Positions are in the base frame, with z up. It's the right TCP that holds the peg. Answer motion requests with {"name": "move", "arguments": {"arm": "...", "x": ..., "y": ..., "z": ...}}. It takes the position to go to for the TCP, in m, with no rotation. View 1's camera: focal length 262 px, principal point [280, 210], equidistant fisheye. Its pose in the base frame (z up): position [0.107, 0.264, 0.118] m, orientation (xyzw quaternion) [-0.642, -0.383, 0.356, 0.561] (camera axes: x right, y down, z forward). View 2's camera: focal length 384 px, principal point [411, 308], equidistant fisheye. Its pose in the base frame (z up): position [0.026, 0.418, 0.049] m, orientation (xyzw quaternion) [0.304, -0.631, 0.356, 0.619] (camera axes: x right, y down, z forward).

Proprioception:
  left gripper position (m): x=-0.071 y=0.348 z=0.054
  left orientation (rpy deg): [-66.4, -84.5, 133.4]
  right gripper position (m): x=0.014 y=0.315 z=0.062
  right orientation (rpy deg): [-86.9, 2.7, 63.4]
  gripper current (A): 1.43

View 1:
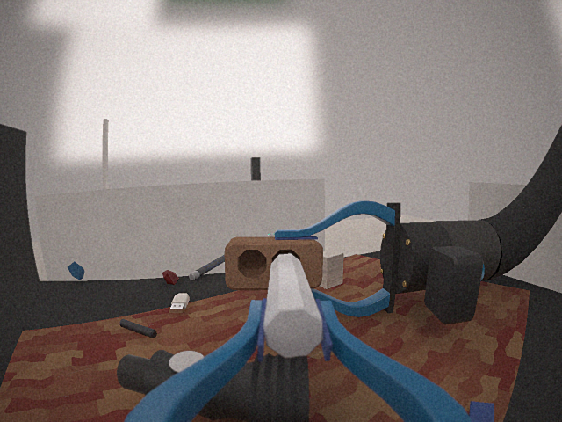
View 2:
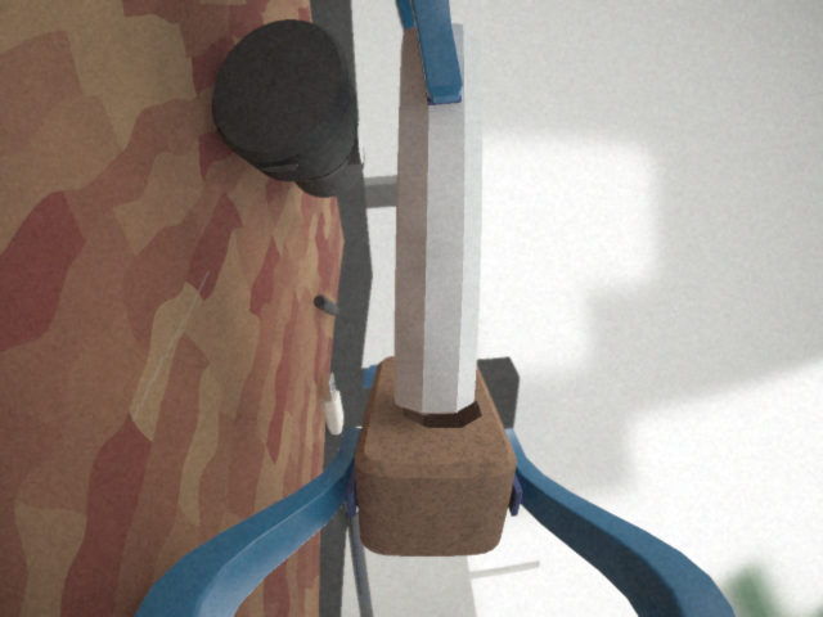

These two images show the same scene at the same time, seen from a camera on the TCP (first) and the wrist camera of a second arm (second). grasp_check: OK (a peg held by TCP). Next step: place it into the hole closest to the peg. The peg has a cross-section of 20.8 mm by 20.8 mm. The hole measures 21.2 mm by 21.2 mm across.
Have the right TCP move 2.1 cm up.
{"name": "move", "arguments": {"arm": "right", "x": 0.014, "y": 0.315, "z": 0.083}}
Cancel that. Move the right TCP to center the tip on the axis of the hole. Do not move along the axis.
{"name": "move", "arguments": {"arm": "right", "x": 0.014, "y": 0.315, "z": 0.065}}
